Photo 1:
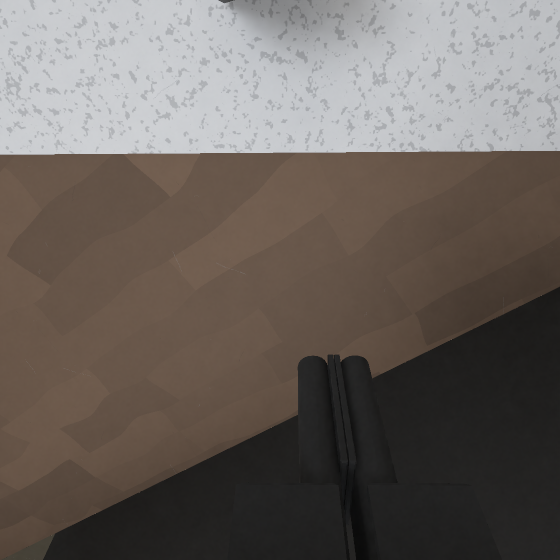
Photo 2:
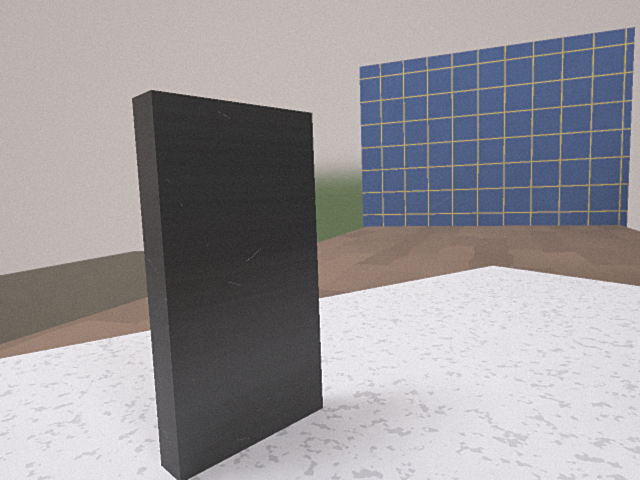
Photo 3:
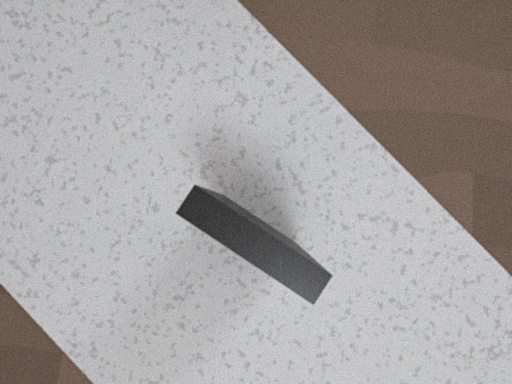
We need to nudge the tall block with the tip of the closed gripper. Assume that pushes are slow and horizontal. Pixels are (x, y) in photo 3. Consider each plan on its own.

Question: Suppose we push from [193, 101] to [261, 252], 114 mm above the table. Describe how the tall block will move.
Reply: It starts to tip over.

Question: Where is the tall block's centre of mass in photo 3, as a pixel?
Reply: [254, 232]

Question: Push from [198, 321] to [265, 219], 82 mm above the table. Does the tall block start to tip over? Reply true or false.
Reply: true
